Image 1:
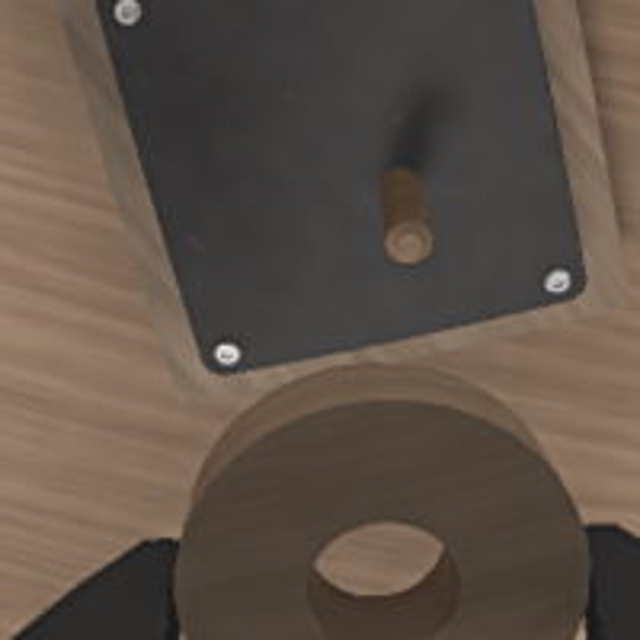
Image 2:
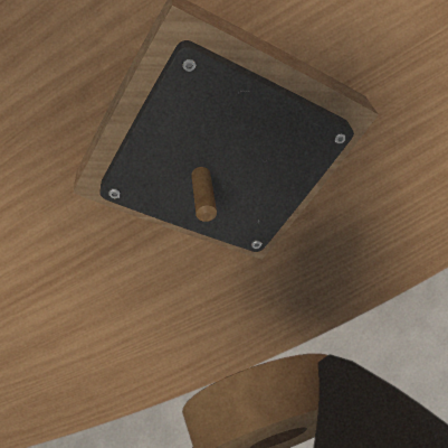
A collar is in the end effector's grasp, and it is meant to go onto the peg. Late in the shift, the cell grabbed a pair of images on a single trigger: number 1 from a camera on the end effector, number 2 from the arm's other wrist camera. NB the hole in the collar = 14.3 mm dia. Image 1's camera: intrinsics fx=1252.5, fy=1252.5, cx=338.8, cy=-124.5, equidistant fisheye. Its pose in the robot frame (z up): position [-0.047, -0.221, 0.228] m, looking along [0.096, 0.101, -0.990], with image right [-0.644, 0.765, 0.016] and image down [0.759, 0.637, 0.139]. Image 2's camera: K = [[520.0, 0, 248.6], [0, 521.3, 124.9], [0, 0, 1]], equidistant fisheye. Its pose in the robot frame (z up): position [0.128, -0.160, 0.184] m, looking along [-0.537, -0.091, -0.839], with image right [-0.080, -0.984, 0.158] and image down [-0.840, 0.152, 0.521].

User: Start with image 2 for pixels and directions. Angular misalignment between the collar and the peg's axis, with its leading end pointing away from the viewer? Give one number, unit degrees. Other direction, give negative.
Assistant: -12
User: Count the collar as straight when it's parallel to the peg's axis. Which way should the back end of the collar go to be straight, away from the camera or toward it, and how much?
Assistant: Toward the camera, 12 degrees.
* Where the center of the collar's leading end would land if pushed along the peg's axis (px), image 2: (222, 201)
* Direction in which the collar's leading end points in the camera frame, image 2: [-0.32, -0.65, 0.68]
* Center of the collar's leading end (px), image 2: (259, 389)
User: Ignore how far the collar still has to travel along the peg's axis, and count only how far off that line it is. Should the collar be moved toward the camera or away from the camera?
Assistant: away from the camera
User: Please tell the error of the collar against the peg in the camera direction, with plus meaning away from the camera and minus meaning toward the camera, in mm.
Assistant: -5.6 mm
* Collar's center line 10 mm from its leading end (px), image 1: (382, 575)
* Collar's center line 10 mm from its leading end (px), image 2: (273, 426)
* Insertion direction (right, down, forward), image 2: [-0.16, -0.52, 0.84]
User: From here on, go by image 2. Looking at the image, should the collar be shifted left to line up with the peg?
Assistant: Yes
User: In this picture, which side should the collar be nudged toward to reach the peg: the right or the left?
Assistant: It should be nudged toward the left.
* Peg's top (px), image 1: (410, 246)
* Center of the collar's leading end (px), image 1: (375, 536)
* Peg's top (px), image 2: (206, 216)
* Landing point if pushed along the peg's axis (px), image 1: (356, 248)
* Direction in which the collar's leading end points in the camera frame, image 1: [-0.03, 0.12, 0.99]
